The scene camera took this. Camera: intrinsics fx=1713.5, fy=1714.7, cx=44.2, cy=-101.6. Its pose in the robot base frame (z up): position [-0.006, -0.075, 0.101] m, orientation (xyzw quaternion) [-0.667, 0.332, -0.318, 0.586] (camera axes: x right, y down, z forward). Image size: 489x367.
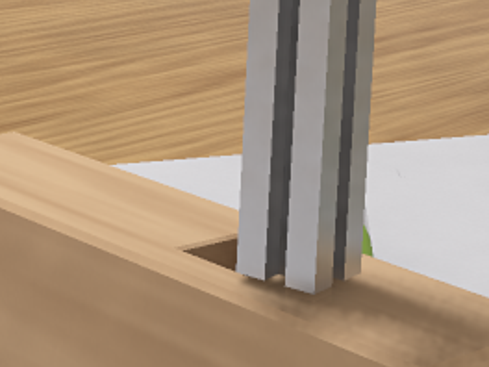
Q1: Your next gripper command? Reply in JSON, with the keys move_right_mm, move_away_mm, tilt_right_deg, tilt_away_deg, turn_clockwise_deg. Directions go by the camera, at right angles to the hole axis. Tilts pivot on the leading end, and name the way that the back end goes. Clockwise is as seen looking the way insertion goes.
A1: {"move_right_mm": -5.7, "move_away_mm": 9.0, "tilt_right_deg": 0, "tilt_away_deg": 0, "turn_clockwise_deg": 11}
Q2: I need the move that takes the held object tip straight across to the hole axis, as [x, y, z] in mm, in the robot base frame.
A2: [5.4, 9.1, 0.0]
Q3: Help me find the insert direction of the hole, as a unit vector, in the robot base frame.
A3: [0.00, 0.00, -1.00]
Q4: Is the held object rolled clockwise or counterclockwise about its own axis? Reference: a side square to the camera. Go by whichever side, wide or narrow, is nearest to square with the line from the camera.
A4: Clockwise
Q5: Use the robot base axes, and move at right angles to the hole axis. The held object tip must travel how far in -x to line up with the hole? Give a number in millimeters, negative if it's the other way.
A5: -5
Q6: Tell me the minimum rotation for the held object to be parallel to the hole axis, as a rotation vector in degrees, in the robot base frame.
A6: [0, 0, 0]
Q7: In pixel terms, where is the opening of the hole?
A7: [249, 253]
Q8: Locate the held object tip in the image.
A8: [298, 272]
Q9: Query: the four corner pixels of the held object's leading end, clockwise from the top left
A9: [236, 272], [284, 252], [360, 273], [314, 294]
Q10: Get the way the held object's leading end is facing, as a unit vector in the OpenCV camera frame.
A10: [-0.04, 0.99, 0.11]
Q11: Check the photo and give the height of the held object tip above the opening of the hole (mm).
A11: 1 mm
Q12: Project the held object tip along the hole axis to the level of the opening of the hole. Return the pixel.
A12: [298, 281]
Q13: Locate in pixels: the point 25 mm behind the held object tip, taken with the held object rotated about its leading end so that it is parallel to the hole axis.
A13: [310, 52]
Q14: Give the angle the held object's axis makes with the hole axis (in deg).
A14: 0°
